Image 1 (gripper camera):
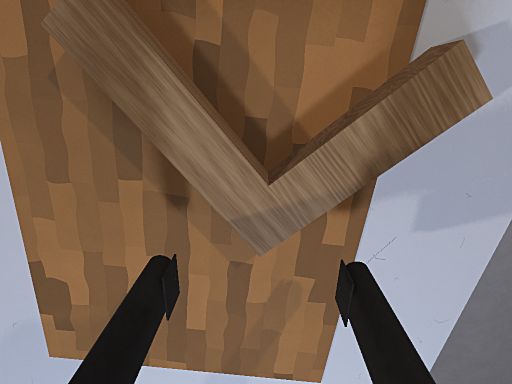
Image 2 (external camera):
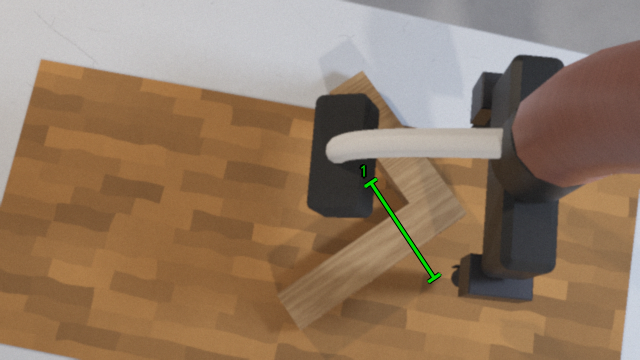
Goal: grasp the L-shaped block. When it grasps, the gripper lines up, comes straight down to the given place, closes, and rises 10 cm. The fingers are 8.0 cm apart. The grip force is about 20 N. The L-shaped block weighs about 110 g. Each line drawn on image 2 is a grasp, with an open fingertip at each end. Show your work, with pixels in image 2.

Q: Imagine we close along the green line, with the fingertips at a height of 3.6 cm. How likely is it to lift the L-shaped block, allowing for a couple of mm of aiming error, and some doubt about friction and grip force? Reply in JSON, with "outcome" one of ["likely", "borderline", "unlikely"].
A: Open fingertips: (370, 182) and (434, 278)
Way in: clear.
Between the pads: nothing. They close 1.2 cm short of it.
Answer: {"outcome": "unlikely"}
